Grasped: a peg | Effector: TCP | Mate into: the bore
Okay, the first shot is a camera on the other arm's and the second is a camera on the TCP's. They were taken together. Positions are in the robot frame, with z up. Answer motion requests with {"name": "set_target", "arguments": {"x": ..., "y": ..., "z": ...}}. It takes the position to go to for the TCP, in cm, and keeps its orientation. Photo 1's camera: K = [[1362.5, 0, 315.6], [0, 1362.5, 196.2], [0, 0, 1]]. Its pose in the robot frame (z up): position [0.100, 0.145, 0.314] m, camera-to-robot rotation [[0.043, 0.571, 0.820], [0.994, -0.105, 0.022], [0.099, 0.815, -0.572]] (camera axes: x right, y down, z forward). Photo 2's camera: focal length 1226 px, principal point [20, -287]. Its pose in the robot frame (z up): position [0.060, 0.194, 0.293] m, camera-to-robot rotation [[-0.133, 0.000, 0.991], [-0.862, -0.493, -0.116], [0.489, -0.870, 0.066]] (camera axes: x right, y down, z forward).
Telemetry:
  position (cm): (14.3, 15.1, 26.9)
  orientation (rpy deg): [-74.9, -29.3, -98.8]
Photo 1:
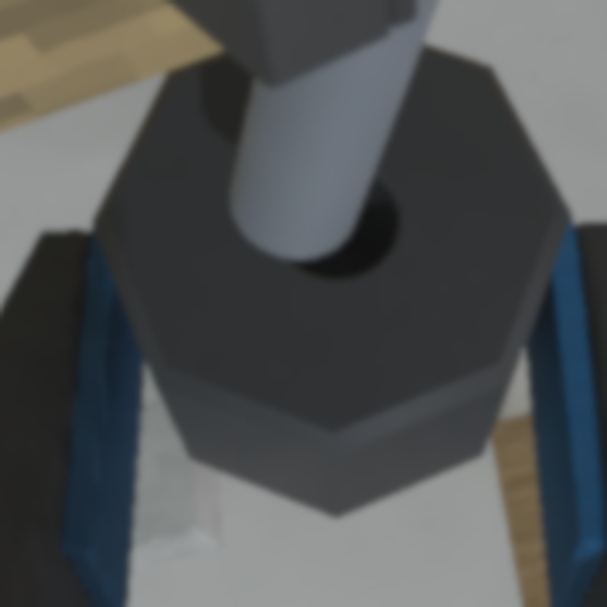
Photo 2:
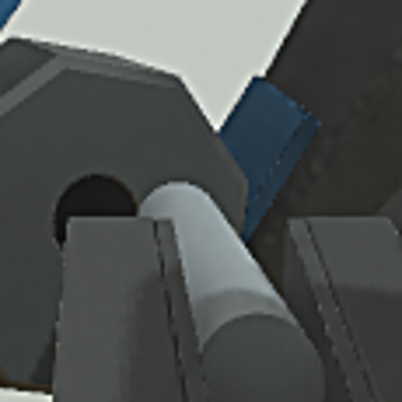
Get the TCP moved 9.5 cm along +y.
{"name": "set_target", "arguments": {"x": 14.3, "y": 24.6, "z": 26.9}}

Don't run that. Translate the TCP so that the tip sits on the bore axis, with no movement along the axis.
{"name": "set_target", "arguments": {"x": 14.2, "y": 15.4, "z": 26.5}}
